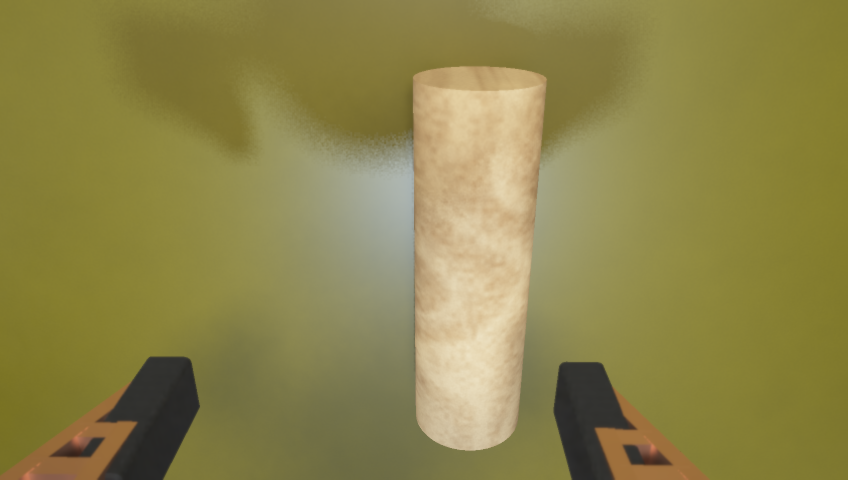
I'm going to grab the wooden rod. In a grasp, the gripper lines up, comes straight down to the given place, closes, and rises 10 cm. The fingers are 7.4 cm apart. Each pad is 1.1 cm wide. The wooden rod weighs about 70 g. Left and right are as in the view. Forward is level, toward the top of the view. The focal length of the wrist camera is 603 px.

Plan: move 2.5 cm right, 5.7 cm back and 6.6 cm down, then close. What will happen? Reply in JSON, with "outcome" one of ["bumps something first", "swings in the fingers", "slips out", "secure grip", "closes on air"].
{"outcome": "secure grip"}

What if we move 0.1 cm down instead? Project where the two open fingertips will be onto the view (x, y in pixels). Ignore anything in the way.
[198, 378] and [554, 383]

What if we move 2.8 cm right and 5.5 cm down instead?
[360, 260] and [616, 263]

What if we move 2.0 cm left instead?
[99, 382] and [458, 387]

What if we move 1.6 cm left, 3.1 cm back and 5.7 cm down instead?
[226, 344] and [461, 348]

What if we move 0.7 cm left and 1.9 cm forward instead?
[143, 301] and [528, 306]

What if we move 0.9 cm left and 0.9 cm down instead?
[169, 356] and [505, 360]

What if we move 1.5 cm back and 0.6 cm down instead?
[217, 418] and [543, 423]
